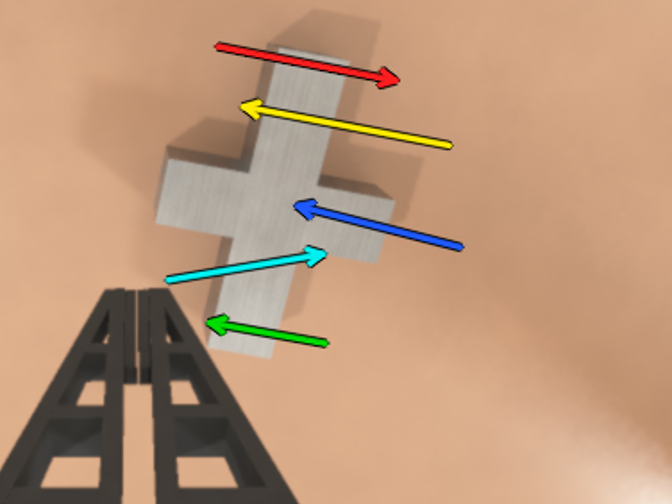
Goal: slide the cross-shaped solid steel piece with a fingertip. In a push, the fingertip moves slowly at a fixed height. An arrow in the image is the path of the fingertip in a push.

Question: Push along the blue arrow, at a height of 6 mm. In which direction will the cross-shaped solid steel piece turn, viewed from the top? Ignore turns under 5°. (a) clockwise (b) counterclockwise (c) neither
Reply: c
